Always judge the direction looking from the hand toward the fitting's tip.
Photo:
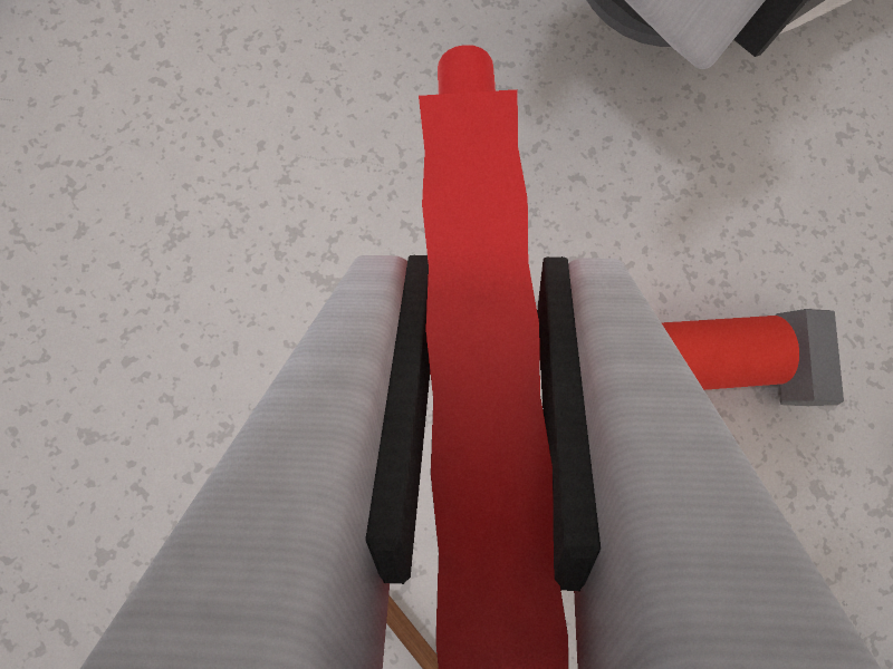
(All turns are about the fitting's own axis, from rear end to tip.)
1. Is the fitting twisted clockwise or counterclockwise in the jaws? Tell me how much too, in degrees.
clockwise, 0.4 degrees
